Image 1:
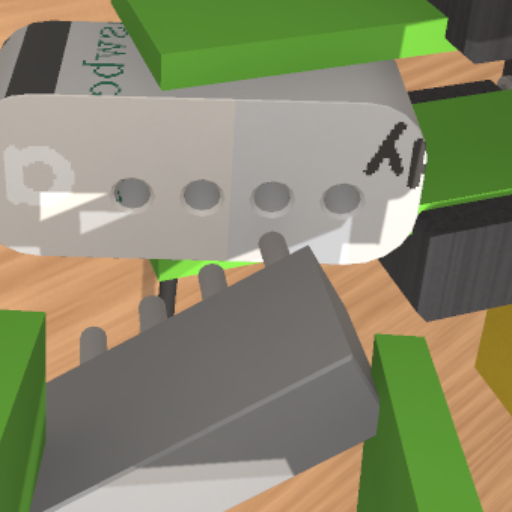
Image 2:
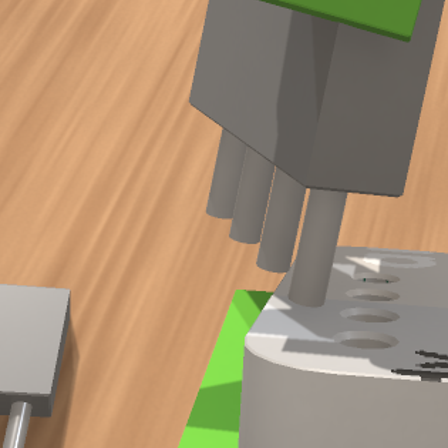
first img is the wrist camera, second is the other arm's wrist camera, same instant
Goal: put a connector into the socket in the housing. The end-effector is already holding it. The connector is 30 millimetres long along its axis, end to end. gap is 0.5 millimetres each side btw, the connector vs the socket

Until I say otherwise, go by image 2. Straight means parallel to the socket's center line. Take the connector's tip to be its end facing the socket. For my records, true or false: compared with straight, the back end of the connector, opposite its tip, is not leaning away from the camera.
True
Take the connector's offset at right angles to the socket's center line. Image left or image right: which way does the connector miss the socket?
Image left
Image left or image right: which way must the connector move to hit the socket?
Image right
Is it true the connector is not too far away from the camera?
No
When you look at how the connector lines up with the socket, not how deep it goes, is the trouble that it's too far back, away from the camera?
Yes
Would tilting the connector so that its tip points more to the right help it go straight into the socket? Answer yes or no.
yes
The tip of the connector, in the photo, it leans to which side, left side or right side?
left
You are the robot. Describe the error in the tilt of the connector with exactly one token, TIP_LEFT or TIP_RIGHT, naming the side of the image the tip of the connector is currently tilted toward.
TIP_LEFT
